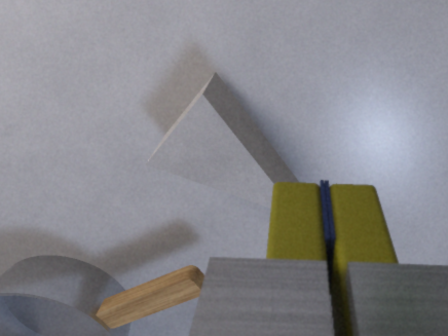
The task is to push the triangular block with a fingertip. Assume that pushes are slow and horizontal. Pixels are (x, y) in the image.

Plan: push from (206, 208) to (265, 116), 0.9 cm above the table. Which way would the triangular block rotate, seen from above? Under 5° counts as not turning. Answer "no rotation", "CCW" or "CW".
CCW
